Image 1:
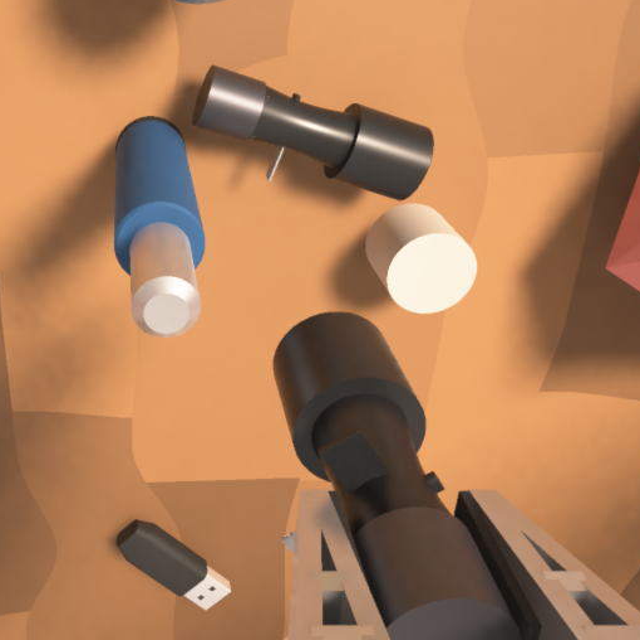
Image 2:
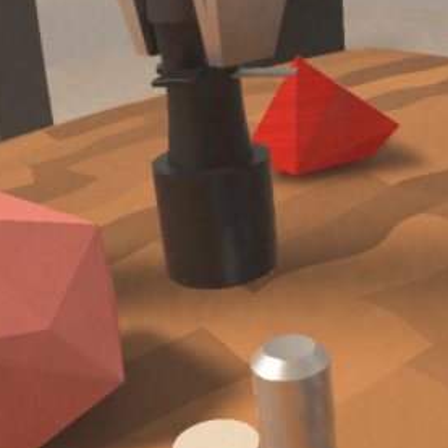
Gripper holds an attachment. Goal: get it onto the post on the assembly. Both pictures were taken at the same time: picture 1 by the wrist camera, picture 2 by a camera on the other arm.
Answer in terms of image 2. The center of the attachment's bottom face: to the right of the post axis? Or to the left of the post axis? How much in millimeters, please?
Left, 8.7 mm

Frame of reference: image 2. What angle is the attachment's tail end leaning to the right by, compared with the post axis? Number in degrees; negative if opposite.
0

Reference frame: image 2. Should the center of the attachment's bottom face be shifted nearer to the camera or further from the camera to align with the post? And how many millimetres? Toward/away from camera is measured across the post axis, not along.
Nearer, 26.7 mm

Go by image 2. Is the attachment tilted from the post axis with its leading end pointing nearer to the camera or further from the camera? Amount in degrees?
Further, 1°
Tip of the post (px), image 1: (166, 313)
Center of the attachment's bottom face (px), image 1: (330, 361)
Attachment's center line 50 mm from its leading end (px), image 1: (431, 611)
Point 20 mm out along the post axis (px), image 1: (173, 383)
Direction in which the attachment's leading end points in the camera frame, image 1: [0.00, -0.43, 0.90]
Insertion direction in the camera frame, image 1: [-0.01, -0.43, 0.90]
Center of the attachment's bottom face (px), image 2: (222, 265)
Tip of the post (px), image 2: (289, 347)
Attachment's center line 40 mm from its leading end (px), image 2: (198, 27)
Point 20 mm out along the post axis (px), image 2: (277, 214)
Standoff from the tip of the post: 2.2 mm
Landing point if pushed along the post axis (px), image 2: (224, 276)
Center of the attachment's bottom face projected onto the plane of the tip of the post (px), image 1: (327, 354)
